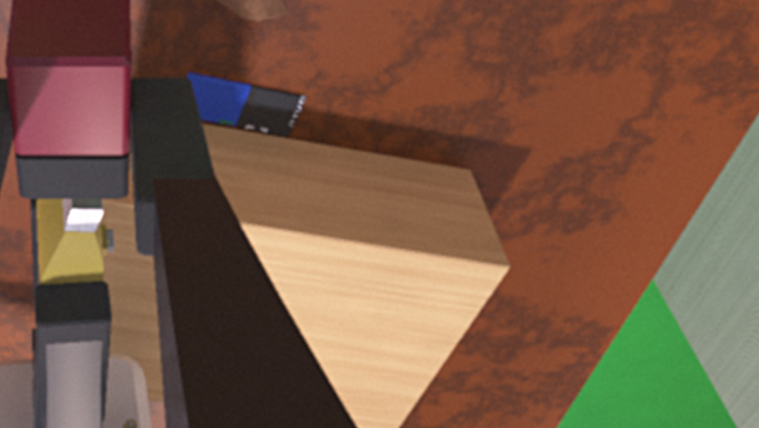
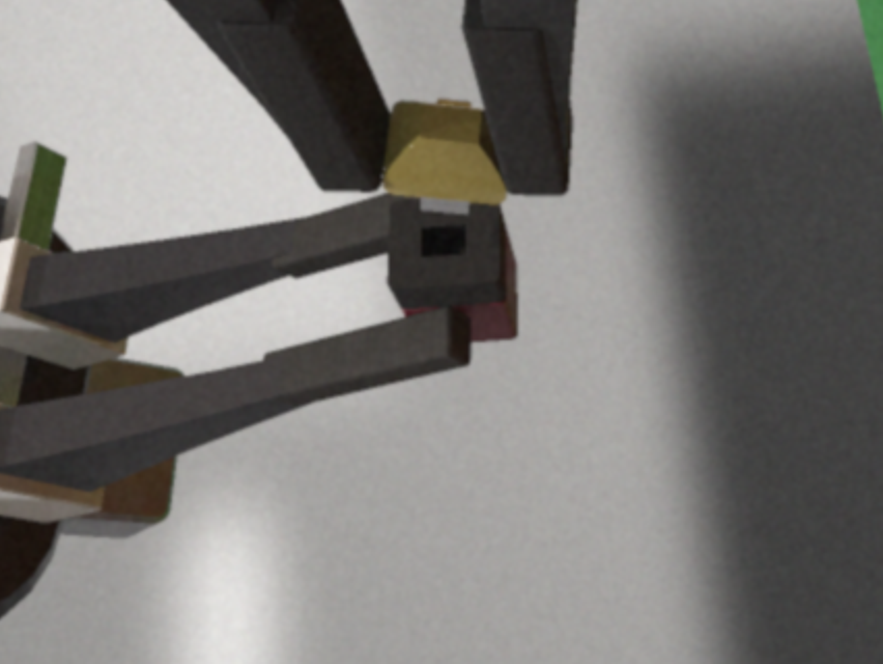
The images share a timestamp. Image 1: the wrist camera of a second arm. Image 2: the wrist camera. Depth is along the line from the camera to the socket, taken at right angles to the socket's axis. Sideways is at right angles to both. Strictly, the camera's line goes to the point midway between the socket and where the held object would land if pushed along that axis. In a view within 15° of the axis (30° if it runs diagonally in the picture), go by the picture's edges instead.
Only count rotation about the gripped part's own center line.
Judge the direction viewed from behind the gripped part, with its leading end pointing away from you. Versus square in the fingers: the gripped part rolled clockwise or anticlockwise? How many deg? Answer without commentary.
1° clockwise
